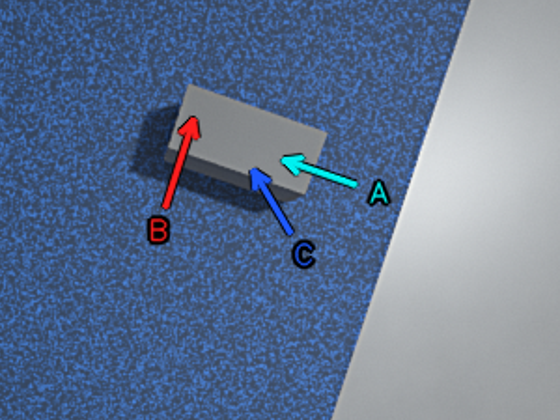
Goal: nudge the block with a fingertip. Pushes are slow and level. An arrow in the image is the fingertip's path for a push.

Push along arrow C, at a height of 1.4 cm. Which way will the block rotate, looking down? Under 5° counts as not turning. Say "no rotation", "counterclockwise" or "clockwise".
counterclockwise
